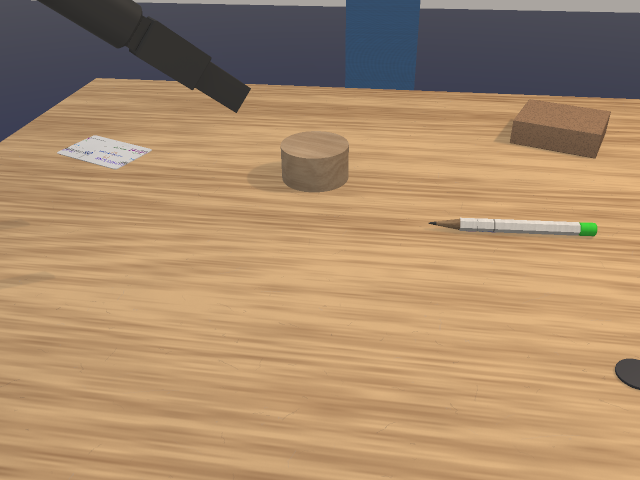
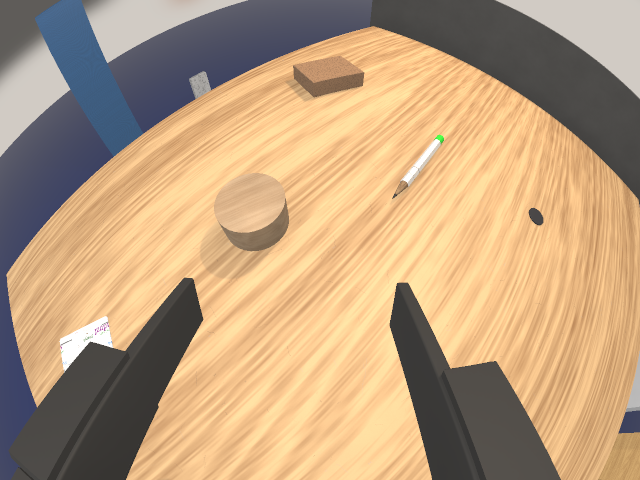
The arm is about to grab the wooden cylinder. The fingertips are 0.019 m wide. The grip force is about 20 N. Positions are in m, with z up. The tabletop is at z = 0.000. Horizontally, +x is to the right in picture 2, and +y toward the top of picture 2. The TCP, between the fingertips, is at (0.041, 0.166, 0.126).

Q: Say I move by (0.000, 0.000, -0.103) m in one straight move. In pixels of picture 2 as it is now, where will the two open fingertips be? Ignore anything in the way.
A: (257, 338) and (356, 341)

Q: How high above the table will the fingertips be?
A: 0.023 m

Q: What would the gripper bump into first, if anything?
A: Nothing

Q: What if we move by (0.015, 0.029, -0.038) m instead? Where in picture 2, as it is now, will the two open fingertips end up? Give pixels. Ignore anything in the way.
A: (261, 267) and (396, 269)

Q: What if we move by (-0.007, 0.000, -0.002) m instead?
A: (183, 300) and (371, 307)
